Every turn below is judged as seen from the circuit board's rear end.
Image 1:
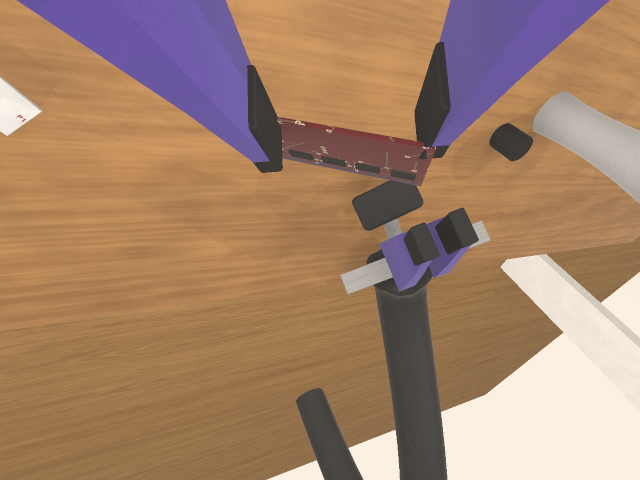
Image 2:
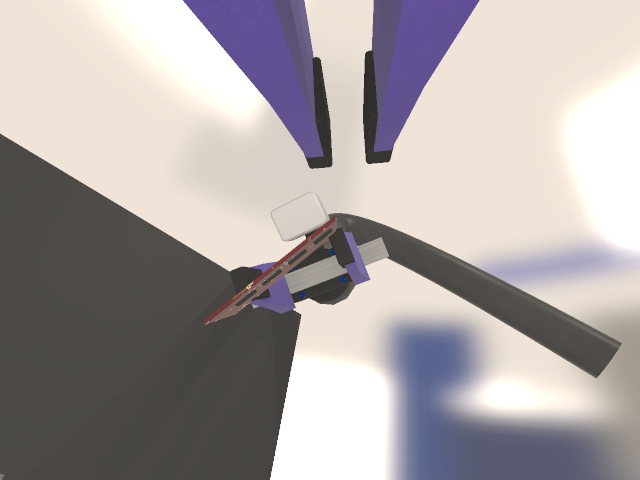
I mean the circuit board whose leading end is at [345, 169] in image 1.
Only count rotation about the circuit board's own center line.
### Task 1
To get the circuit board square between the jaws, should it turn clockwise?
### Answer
no
